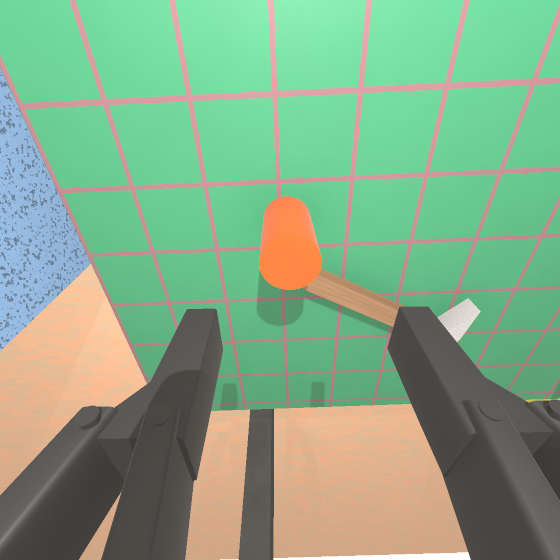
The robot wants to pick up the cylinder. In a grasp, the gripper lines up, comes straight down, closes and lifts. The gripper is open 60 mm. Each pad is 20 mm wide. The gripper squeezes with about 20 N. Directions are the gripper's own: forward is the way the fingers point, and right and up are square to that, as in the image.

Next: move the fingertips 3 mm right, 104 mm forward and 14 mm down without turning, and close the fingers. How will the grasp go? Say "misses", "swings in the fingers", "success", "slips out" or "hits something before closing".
success
